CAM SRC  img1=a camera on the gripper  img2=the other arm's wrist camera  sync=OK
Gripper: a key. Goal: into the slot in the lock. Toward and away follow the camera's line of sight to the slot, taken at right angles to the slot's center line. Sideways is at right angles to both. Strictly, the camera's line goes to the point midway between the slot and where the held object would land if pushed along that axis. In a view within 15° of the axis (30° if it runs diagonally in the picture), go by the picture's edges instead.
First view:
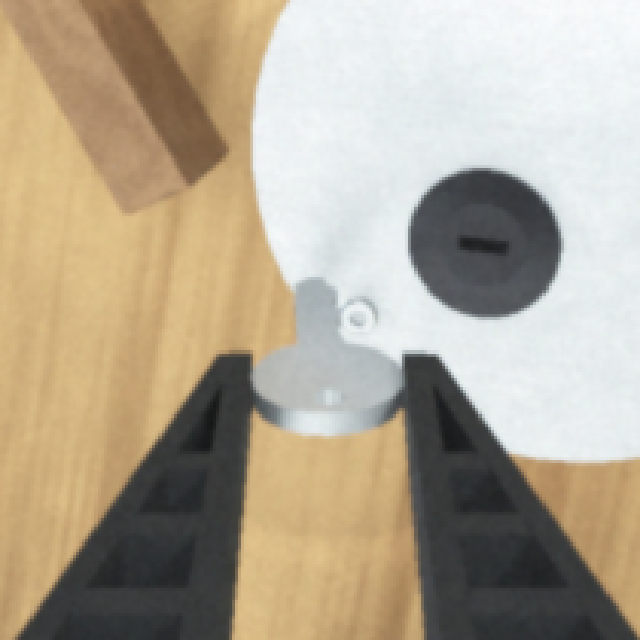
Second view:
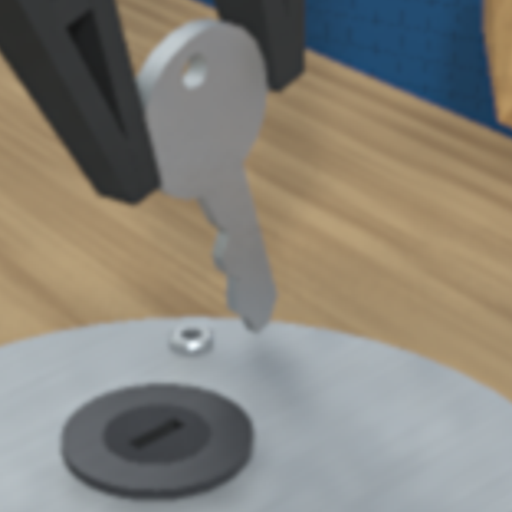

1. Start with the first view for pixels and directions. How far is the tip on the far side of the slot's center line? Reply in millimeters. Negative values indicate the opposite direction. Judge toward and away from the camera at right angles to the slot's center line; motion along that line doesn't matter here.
19
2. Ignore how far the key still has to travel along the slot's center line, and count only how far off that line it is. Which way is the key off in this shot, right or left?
It's off to the left.
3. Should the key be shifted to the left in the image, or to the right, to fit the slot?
It should be shifted to the right.
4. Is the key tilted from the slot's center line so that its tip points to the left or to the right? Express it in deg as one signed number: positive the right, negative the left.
-16
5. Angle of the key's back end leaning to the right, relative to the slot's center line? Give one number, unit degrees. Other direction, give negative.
16
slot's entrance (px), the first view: [483, 245]
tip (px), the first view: [316, 282]
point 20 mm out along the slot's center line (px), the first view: [466, 292]
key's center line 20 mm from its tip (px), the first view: [322, 335]
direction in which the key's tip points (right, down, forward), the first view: [-0.05, -0.16, 0.99]
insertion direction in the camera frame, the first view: [0.24, -0.14, 0.96]
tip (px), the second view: [257, 326]
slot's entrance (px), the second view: [156, 434]
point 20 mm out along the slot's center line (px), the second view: [152, 292]
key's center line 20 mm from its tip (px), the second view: [225, 211]
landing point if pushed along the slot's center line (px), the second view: [257, 330]
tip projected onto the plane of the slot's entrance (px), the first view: [316, 281]
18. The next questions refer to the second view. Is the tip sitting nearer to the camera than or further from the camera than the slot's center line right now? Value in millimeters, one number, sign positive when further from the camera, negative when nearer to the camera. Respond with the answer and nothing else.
25
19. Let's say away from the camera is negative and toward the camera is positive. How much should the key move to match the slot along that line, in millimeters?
+25 mm
